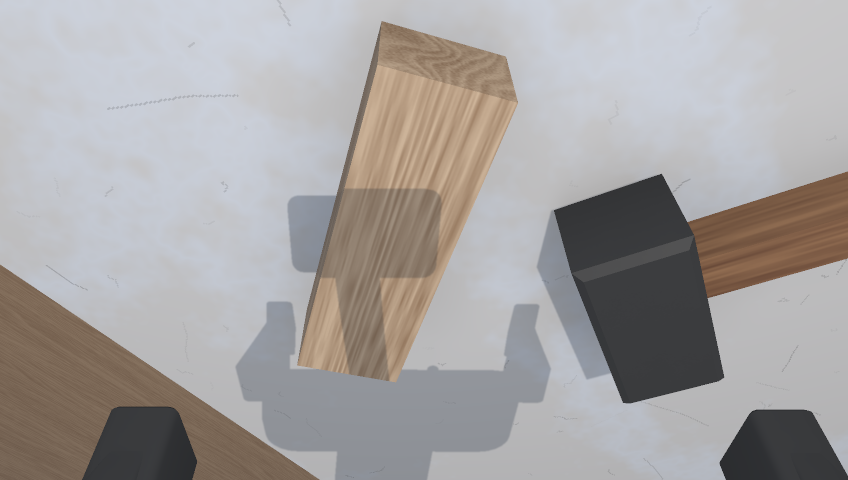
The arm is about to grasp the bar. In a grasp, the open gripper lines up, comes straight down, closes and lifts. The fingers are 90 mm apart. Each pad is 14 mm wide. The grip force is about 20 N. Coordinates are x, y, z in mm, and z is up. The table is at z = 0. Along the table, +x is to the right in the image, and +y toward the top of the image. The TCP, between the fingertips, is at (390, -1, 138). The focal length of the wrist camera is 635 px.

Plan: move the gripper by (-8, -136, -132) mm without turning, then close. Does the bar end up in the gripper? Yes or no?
No
